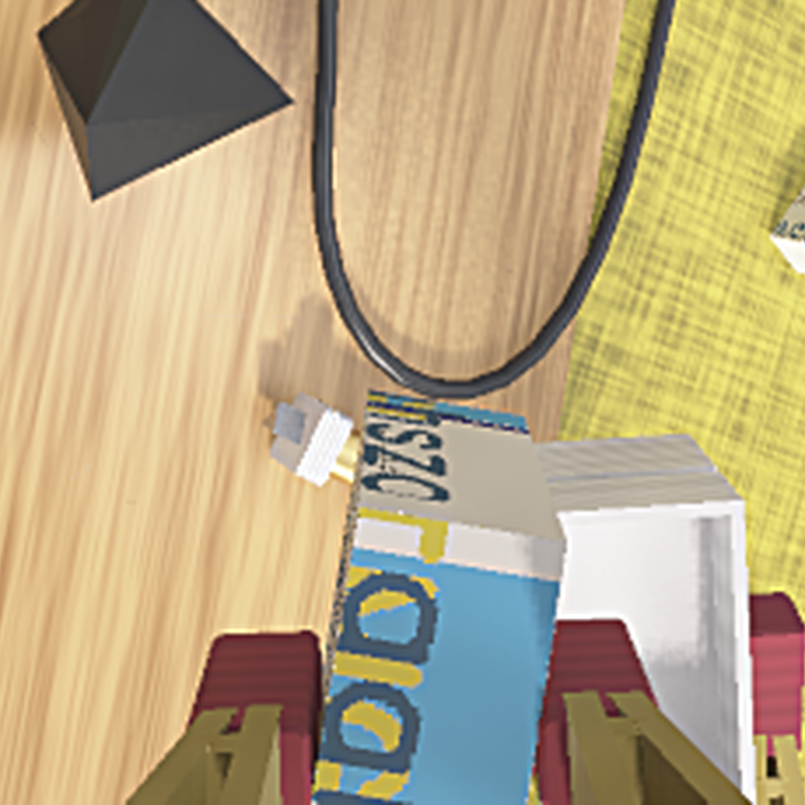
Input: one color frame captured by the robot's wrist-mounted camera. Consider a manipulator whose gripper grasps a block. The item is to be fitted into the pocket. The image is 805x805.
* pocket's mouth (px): [652, 689]
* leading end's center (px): [418, 572]
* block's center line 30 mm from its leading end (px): [424, 712]
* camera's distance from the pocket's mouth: 17.8 cm
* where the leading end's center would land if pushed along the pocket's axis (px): [409, 528]
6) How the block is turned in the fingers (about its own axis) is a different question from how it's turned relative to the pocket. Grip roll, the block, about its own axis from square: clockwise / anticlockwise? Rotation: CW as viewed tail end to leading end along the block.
clockwise
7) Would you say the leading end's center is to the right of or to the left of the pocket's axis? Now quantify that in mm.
left, 19.4 mm
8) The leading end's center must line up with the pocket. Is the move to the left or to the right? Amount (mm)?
right, 19.4 mm
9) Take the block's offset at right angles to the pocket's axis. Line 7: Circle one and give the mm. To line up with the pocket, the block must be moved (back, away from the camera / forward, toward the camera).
Back, away from the camera, 26.7 mm
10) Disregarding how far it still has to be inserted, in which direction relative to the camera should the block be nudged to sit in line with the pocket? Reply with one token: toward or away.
away
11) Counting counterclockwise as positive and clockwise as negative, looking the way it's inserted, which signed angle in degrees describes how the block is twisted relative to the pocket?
-12°
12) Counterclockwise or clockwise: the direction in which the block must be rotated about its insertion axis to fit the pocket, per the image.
counterclockwise
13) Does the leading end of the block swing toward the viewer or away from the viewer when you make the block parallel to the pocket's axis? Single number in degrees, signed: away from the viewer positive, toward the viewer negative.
-5
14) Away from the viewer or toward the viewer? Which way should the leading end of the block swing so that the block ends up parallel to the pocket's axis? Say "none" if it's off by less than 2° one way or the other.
toward
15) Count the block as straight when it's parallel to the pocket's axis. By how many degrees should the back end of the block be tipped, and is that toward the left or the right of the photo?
2°, toward the right.
